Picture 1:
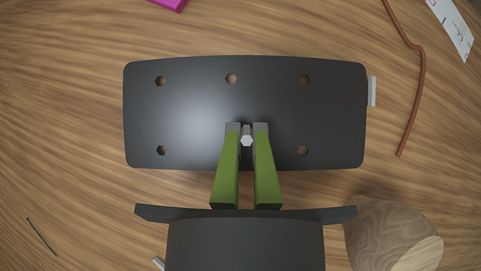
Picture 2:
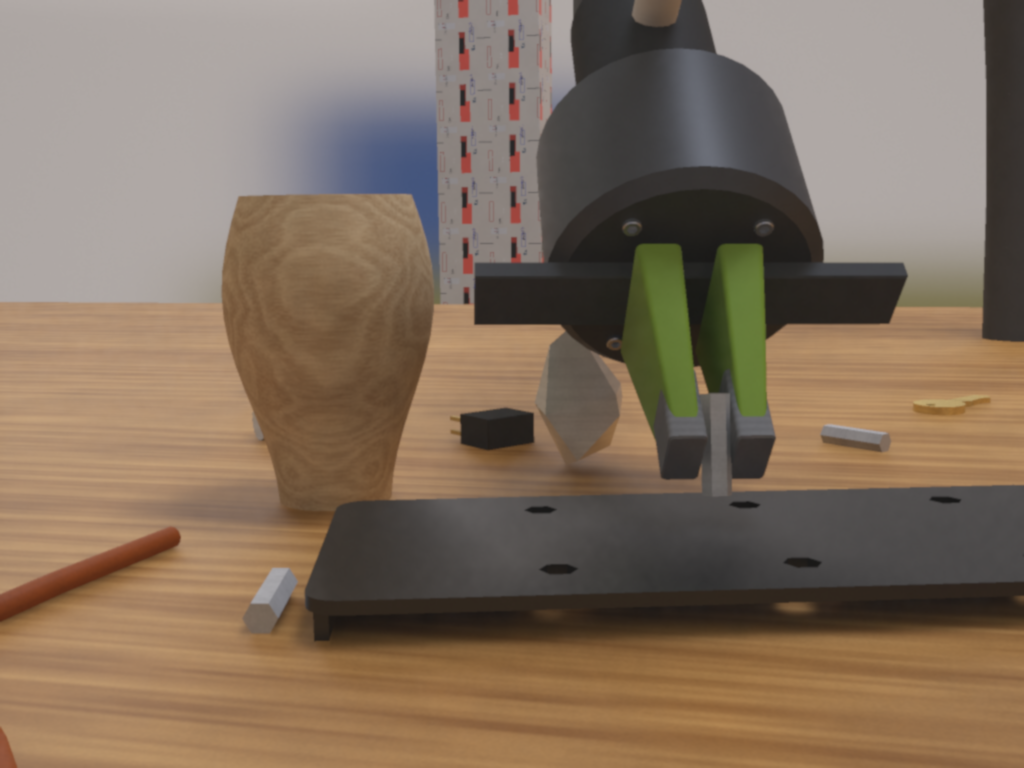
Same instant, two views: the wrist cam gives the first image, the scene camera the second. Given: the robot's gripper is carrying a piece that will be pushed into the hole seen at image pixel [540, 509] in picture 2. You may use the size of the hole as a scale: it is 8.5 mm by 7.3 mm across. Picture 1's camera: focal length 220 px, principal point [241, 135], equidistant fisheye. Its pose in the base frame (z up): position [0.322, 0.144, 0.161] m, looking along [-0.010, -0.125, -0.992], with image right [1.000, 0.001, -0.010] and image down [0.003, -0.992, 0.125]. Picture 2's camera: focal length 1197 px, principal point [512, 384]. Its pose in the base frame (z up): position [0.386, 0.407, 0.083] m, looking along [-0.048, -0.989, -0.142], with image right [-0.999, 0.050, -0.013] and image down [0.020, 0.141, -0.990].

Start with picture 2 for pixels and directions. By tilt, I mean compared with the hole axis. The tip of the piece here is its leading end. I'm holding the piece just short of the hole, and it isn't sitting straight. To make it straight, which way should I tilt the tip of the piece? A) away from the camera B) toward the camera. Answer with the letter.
A
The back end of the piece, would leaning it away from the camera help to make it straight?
No
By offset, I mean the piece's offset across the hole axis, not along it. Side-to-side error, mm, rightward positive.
43 mm
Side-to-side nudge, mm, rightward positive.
-43 mm
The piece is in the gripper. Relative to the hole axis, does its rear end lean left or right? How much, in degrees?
left, 1 deg
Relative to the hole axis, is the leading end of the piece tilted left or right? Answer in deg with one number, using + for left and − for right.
-1
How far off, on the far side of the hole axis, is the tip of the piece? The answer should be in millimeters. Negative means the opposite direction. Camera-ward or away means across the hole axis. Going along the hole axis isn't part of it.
-10
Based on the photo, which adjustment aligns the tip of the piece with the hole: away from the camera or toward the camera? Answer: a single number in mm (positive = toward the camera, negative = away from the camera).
-10
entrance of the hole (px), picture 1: [303, 151]
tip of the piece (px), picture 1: [246, 129]
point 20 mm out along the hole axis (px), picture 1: [311, 157]
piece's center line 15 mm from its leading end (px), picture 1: [246, 135]
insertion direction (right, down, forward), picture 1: [0.01, -0.13, 0.99]
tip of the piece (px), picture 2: [717, 495]
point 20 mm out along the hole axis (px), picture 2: [539, 431]
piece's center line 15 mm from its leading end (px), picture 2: [715, 432]
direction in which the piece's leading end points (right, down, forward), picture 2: [0.02, 1.00, -0.02]
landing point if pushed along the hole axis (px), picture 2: [716, 522]
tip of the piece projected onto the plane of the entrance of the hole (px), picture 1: [246, 128]
